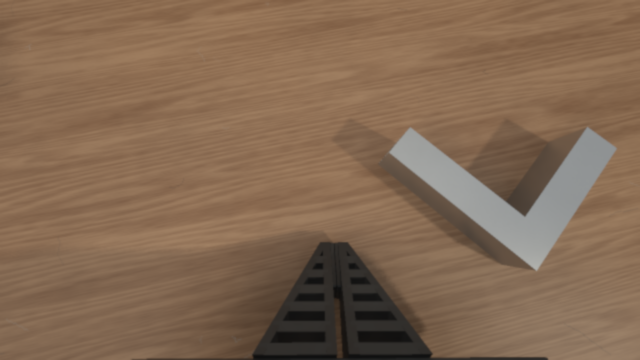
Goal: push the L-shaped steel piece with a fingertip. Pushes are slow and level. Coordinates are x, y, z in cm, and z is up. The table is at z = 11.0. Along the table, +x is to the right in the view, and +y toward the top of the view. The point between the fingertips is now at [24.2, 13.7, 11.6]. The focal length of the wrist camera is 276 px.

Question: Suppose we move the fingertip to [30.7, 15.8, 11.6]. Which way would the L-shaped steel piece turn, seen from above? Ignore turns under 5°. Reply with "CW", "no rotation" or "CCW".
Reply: no rotation

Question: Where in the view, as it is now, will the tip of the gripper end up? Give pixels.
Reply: [463, 206]

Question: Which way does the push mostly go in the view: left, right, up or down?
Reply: right

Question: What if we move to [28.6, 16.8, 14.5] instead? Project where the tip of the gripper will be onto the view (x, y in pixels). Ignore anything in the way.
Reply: [448, 171]
